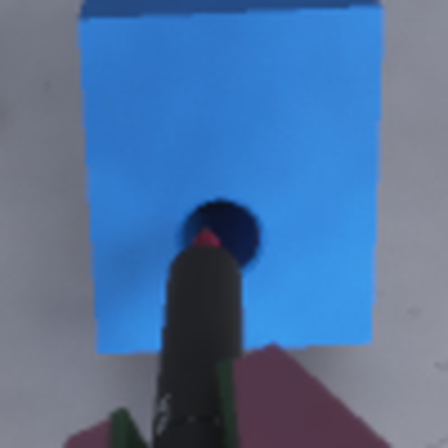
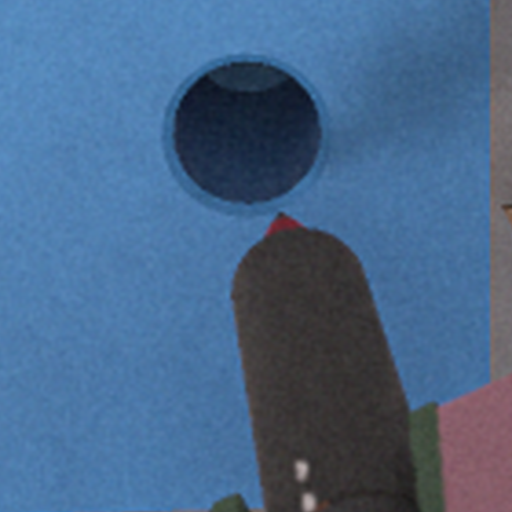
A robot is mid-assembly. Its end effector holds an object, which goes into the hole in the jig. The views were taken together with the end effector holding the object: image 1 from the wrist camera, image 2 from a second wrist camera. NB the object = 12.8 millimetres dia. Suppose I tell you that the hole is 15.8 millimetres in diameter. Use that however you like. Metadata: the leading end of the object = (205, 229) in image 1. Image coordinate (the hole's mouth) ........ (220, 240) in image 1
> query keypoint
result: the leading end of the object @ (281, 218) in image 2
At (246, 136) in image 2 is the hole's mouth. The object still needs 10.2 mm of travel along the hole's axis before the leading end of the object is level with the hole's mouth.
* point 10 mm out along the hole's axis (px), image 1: (223, 256)
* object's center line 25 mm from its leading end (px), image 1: (204, 280)
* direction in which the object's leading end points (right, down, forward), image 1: [0.06, -0.44, 0.90]
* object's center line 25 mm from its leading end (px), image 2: (300, 296)
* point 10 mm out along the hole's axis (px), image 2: (246, 166)
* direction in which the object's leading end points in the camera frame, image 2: [-0.06, -0.36, 0.93]
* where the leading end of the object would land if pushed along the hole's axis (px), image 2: (280, 186)
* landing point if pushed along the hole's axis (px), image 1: (203, 213)
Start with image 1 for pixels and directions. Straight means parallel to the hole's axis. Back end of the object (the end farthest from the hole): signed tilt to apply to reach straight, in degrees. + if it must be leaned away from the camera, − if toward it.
-2°
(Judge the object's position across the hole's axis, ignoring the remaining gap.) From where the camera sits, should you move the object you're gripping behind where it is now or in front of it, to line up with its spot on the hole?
Behind
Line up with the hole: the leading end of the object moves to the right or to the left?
right
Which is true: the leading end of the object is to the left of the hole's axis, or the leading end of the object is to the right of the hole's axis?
left
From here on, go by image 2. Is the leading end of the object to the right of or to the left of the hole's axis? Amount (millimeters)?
3.5 mm right
